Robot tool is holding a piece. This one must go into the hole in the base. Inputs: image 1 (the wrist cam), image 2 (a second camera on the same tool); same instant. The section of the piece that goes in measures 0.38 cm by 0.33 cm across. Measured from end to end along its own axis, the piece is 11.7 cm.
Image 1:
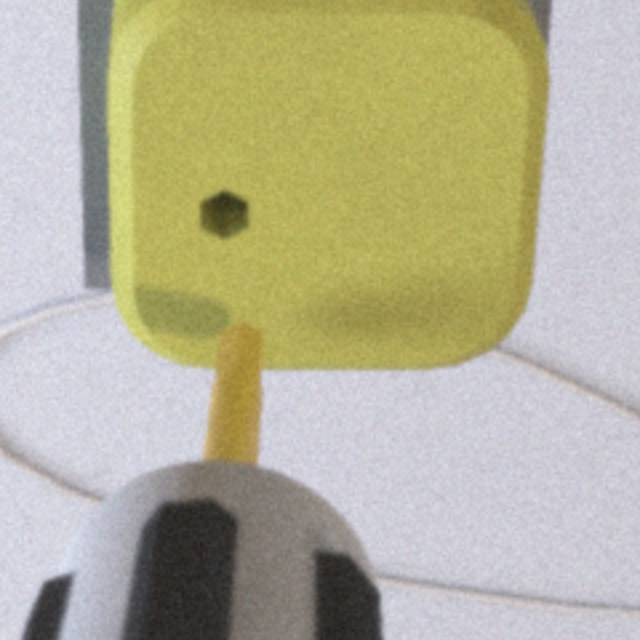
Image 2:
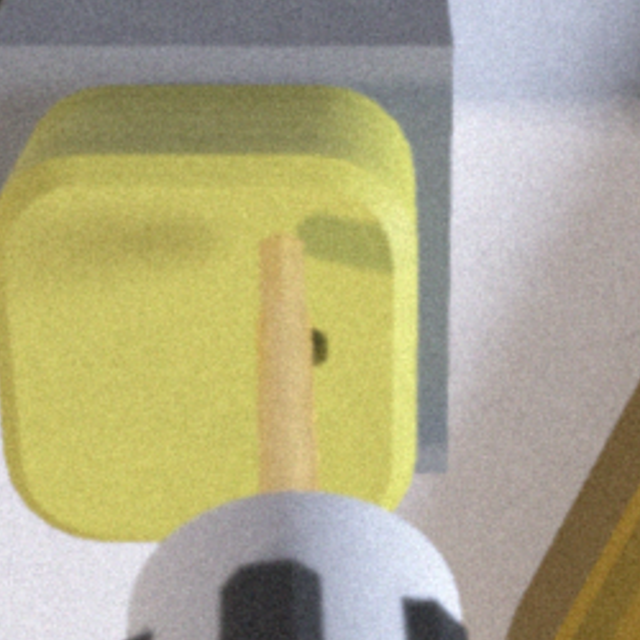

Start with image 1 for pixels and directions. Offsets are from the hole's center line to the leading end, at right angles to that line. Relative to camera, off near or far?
Far
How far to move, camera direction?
9.4 mm toward the camera.
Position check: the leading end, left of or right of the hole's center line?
Right
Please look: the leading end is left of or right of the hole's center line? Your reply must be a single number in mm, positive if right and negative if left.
0.9
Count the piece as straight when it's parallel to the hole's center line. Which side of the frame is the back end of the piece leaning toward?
Left
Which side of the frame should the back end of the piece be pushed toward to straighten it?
Right
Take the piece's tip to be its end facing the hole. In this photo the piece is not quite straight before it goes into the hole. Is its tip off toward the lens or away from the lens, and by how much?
Away from the lens, 9.6°
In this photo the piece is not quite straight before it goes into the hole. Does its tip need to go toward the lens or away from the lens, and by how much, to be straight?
Toward the lens, 9.6°
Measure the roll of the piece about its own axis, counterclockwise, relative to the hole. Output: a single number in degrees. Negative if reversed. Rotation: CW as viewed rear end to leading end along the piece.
0.0
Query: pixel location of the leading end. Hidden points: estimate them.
x=241, y=341
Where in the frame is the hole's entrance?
x=224, y=215
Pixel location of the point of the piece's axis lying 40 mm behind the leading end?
x=218, y=593
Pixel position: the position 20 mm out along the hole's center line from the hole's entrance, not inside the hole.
x=229, y=350
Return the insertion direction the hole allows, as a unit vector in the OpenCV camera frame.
[0.00, -0.44, 0.90]
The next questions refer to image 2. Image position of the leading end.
x=280, y=251
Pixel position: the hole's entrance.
x=303, y=347
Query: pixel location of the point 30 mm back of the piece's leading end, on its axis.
x=289, y=496
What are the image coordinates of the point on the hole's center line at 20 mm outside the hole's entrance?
x=292, y=464
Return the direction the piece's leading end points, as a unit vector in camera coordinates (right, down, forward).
[-0.06, -0.57, 0.82]
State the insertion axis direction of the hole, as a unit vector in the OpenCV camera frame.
[0.00, -0.43, 0.90]
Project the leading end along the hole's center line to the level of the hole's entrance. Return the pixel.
x=283, y=235
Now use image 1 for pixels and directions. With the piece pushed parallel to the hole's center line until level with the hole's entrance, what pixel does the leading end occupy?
x=240, y=319
